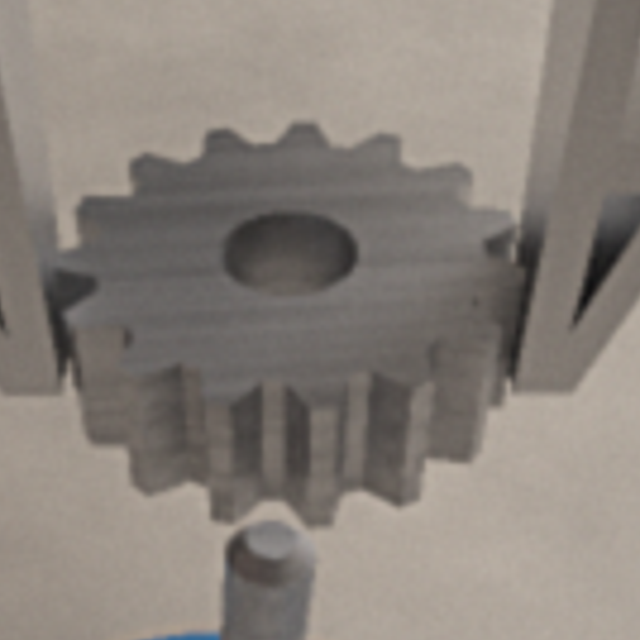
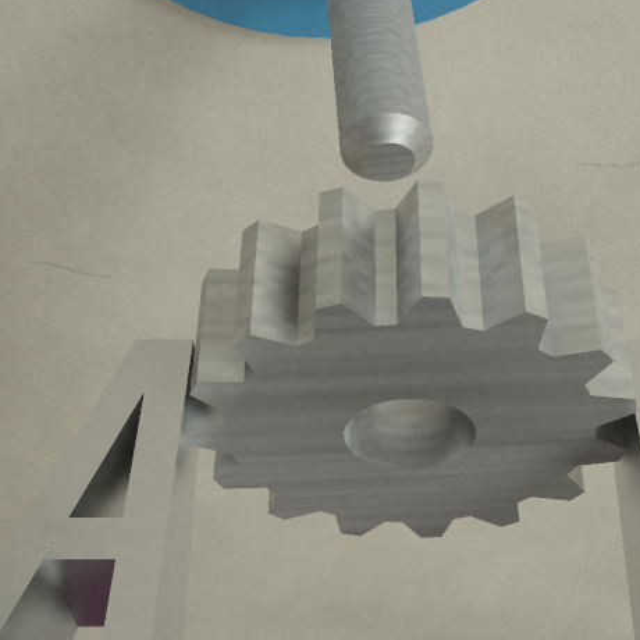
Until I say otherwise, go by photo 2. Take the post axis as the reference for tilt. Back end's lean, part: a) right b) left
b
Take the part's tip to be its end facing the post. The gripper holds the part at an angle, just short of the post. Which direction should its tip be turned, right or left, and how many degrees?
Left, 4 degrees
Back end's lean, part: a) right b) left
b
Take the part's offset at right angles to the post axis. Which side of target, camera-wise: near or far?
Far.
